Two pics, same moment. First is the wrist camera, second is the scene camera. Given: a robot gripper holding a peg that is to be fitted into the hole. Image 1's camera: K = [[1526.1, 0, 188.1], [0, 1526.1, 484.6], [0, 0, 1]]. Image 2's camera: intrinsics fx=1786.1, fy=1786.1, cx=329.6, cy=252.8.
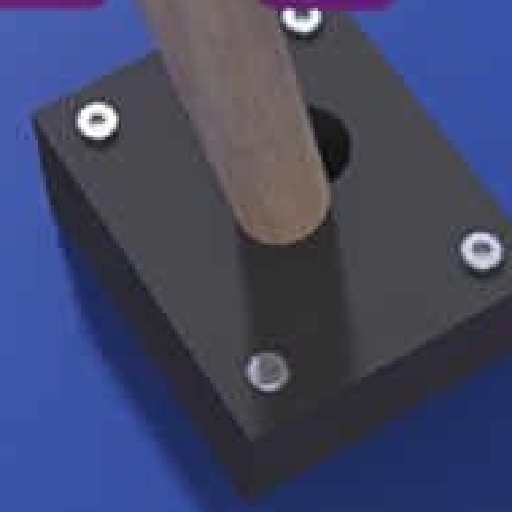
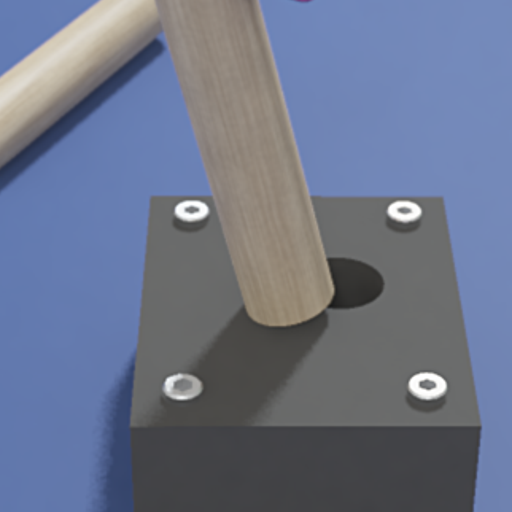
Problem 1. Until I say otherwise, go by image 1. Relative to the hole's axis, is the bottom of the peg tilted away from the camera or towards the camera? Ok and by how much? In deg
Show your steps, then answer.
Bottom at (281, 198)
30 mm back along its center line: (230, 64)
If it were straight, that would be at (295, 21)
The difference has a component of 41.3 px towards the camera
At about 9.3 px/mm, that's 41.3 / 9.3 = 4.4 mm
Its top leans asin(4.4 / 30) = 8° that way, so its bottom points away from the camera
Answer: Away, 8°
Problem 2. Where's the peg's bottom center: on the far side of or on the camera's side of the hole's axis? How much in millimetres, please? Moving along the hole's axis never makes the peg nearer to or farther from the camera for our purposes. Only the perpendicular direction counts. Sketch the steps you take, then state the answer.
Image 1: bottom at (281, 198), hole at (302, 146)
Image 2: bottom at (289, 297), hole at (339, 282)
Let g be the gap along the axis, d the offset away from image 1's camera, and s the offset to the right in image 1
s ≈ -1.8 mm
In image 1 it looks -5.7 mm out along the axis: 0.55 g + 0.83 d + 0.01 s = -5.7
In image 2 it looks -2.0 mm out along the axis: 0.82 g + 0.48 d - 0.31 s = -2.0
Solving: g = 1.5 mm, d = -7.8 mm
Answer: Camera's side, 7.8 mm
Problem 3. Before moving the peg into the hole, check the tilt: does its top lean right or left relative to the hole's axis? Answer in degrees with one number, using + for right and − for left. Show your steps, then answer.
Bottom at (281, 198)
30 mm back along its center line: (230, 64)
If it were straight, that would be at (295, 21)
The difference has a component of 60.8 px left
At about 11.16 px/mm, that's 60.8 / 11.16 = 5.4 mm
Its top leans asin(5.4 / 30) = 10° that way, so its bottom points right
Answer: -10
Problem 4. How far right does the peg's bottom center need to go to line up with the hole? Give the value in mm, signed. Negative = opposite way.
1.8
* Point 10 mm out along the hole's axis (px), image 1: (308, 92)
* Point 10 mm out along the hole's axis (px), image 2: (341, 212)
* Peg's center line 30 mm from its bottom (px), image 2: (228, 78)
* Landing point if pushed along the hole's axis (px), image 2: (289, 307)
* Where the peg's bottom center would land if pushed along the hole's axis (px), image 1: (280, 205)
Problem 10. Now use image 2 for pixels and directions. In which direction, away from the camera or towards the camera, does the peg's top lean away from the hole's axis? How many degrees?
Towards, 1°
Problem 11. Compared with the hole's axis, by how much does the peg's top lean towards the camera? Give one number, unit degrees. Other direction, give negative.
1
